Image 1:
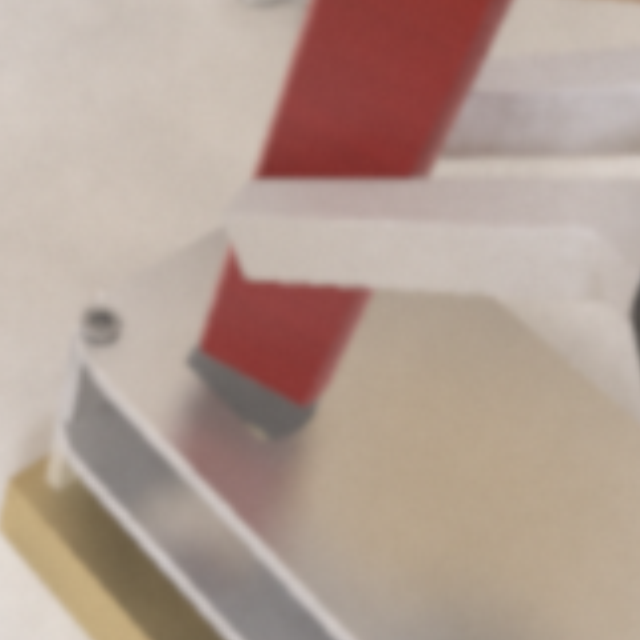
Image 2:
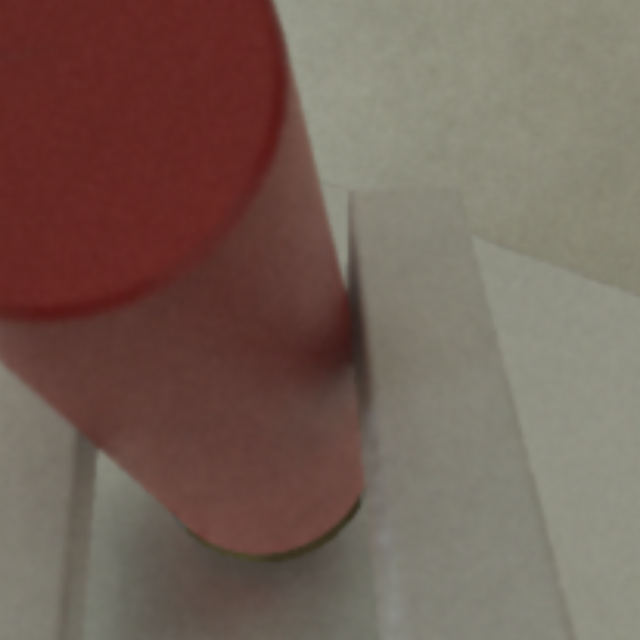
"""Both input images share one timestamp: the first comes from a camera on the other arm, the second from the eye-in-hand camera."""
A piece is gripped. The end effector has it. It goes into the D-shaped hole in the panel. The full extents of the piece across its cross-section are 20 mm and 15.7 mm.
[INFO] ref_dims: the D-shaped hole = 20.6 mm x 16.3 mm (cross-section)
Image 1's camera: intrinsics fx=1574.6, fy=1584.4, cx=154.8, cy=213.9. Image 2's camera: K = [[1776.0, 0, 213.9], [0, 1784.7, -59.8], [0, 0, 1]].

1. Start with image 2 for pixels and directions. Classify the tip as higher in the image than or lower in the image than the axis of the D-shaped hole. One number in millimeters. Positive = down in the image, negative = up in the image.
0.8
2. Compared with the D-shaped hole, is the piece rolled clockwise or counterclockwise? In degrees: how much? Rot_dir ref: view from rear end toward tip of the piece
counterclockwise, 22°
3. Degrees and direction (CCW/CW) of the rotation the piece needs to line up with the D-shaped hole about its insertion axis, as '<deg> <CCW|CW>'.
22 CW
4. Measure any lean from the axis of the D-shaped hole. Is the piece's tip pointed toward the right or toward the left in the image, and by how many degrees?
Toward the right, 6°
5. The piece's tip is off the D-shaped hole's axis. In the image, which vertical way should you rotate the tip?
Down
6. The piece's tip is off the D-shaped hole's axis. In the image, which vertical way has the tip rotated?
Up
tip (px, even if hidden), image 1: [267, 351]
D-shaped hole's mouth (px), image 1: [252, 381]
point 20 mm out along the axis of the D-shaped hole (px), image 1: [280, 293]
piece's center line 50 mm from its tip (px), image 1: [355, 132]
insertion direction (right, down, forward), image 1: [-0.15, 0.68, 0.72]
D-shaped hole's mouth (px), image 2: [262, 443]
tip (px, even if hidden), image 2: [260, 432]
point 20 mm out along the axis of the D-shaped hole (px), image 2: [265, 387]
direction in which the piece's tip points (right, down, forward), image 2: [0.12, 0.42, 0.90]
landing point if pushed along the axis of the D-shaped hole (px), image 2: [259, 452]
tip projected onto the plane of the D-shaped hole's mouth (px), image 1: [256, 385]
